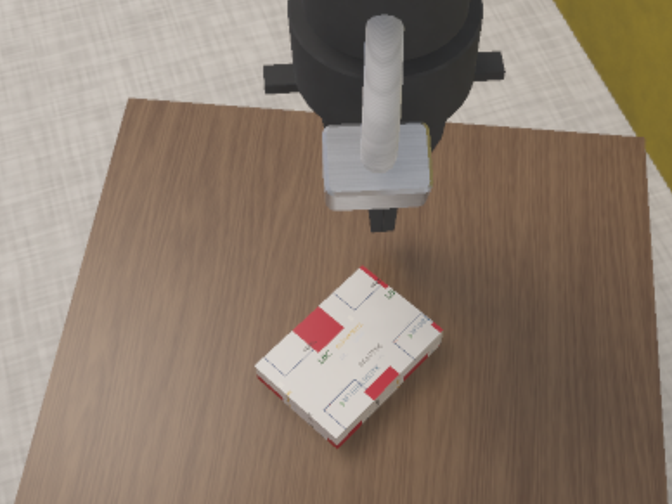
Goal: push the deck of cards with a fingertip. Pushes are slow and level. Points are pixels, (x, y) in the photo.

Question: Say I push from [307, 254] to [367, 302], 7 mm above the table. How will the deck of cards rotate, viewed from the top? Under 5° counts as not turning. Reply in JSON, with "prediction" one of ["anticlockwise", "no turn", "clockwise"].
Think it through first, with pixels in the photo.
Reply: In the photo, it goes mostly right.
The center of mass is at [350, 354].
The push's line passes above the center of mass.
Pushing right, above the center of mass, turns it clockwise.
Answer: {"prediction": "clockwise"}
